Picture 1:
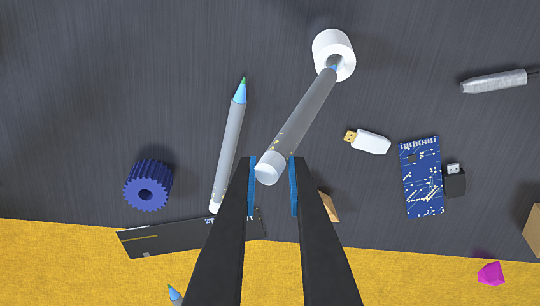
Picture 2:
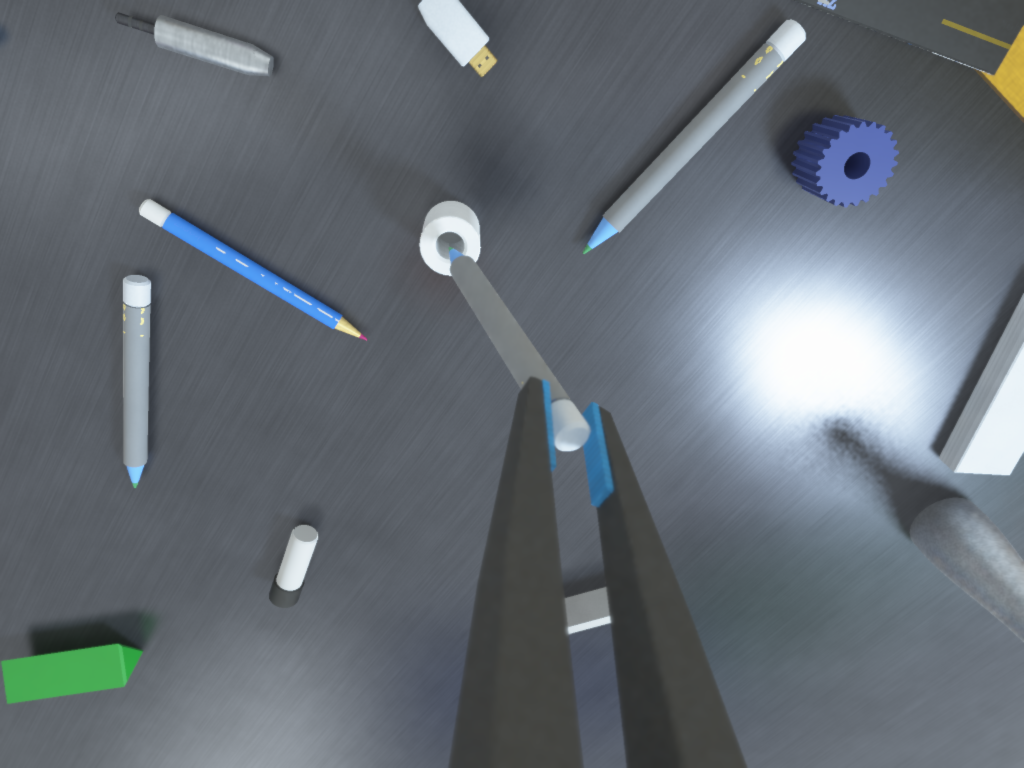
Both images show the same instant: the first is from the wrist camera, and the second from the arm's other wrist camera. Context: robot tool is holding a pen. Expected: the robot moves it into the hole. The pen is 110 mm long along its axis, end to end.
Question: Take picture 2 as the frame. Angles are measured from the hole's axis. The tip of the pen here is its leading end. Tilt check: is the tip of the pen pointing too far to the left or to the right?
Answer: left
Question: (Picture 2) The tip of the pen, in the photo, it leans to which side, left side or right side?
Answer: left
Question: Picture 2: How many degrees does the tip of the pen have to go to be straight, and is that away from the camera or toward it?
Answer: 7°, away from the camera
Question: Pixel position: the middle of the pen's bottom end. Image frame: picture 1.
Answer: [335, 64]
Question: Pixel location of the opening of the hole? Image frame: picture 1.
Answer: [335, 63]
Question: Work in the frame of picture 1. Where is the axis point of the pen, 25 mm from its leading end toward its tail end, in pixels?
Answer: [324, 83]
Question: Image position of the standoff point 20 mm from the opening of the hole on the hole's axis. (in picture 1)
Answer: [339, 79]
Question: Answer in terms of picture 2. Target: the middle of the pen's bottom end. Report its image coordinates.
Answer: [449, 247]
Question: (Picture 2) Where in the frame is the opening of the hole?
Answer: [450, 246]
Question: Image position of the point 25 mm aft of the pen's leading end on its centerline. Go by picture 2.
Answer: [470, 279]
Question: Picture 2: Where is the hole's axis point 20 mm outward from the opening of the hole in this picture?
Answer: [448, 263]
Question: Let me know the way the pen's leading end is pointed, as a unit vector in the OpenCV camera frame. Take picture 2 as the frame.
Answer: [-0.36, -0.59, 0.72]
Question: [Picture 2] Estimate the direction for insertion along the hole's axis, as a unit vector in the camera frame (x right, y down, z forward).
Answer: [-0.06, -0.48, 0.87]
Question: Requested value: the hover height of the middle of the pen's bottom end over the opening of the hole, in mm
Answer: 1.4
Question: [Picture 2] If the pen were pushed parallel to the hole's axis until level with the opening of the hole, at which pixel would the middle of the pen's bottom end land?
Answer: [449, 246]
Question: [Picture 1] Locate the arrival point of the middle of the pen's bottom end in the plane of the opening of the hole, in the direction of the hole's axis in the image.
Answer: [335, 63]
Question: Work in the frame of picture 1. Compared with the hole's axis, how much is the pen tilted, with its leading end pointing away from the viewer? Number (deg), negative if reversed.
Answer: +7
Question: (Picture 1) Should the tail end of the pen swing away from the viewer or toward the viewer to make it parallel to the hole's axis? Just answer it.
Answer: away
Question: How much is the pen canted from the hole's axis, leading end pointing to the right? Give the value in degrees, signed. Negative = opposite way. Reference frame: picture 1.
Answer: +19
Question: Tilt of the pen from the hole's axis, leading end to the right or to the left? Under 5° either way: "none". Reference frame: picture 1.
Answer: right
